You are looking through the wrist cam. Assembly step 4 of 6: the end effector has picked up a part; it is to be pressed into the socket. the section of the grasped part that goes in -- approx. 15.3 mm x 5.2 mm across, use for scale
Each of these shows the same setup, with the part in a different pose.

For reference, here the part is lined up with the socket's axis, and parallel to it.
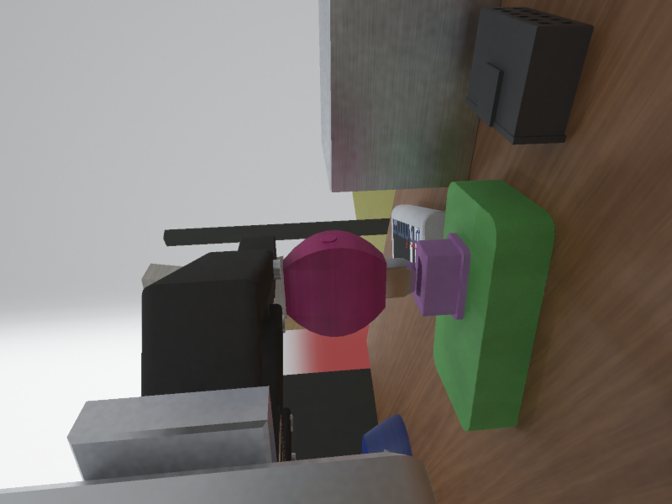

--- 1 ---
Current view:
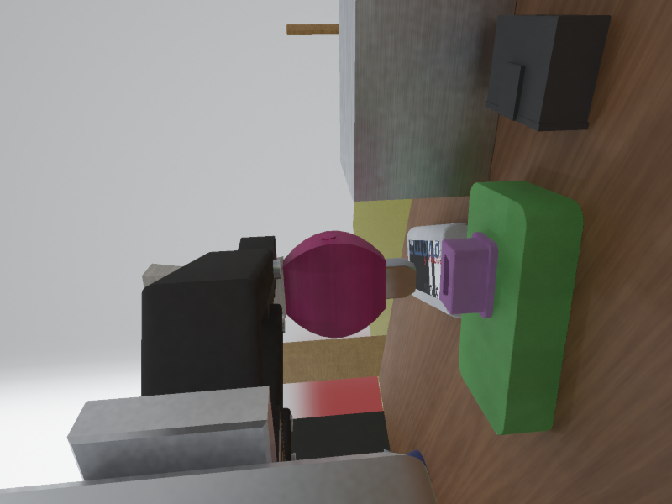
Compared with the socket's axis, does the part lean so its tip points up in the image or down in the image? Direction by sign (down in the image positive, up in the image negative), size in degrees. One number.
0.1
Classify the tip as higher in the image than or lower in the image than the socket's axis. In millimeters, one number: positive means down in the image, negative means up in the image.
0.1
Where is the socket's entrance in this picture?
[446, 276]
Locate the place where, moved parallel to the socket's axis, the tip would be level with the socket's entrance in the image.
[446, 277]

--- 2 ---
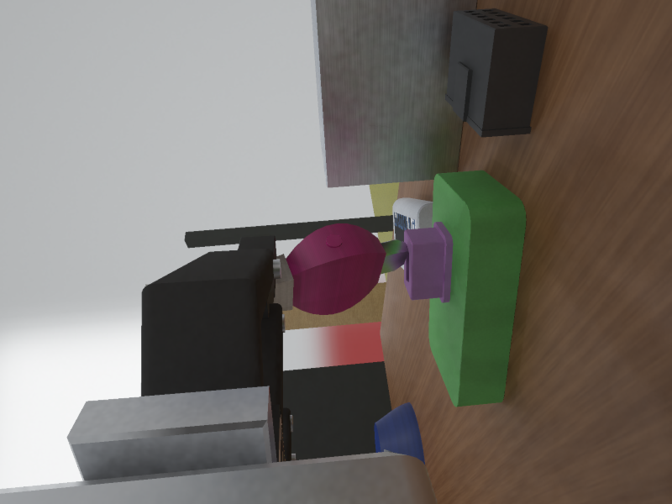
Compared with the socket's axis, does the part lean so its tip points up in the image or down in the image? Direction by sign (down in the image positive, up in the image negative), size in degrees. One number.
-8.2
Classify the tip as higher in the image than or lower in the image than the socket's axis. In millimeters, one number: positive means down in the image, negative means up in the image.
-4.1
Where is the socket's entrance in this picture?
[407, 264]
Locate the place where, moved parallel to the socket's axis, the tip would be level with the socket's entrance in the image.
[406, 254]

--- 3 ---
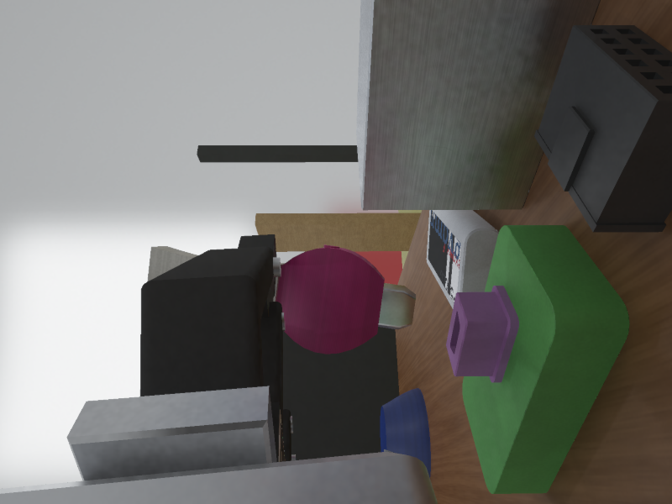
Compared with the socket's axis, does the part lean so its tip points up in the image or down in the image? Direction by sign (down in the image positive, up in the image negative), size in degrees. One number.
9.0
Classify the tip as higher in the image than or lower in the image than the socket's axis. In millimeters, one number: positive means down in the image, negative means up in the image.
-7.9
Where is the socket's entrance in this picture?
[455, 334]
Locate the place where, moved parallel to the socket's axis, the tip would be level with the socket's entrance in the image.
[447, 310]
